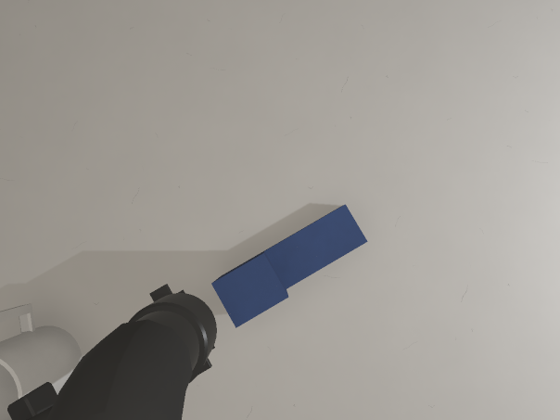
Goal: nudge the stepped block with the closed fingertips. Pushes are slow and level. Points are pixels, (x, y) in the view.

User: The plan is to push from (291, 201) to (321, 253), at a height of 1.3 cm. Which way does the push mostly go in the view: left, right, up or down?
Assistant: down

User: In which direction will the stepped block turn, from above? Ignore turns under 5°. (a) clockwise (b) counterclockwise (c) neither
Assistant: a
